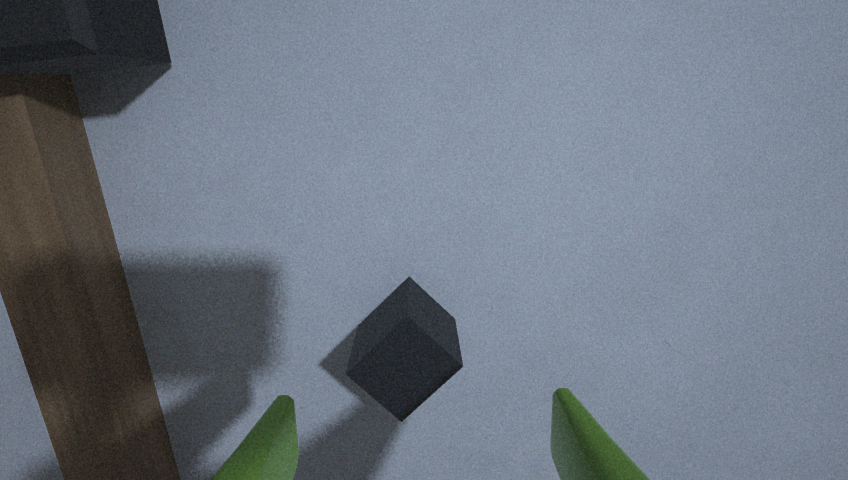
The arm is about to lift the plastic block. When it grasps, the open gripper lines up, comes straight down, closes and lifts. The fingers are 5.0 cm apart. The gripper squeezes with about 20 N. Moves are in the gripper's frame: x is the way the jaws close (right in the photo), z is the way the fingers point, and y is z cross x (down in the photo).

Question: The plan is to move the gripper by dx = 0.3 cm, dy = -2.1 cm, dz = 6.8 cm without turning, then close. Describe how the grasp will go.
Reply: The fingers miss it, and close on air.

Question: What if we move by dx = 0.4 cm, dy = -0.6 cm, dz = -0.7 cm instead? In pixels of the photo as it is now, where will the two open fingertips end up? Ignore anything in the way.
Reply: [305, 419] and [582, 411]

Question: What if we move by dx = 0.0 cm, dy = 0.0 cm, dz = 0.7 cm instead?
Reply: [303, 407] and [543, 401]

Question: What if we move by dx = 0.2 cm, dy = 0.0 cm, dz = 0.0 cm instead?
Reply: [304, 426] and [559, 420]

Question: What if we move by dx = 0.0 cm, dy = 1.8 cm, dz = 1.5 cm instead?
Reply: [316, 454] and [532, 449]

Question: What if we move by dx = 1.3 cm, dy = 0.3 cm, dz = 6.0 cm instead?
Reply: [382, 316] and [545, 312]
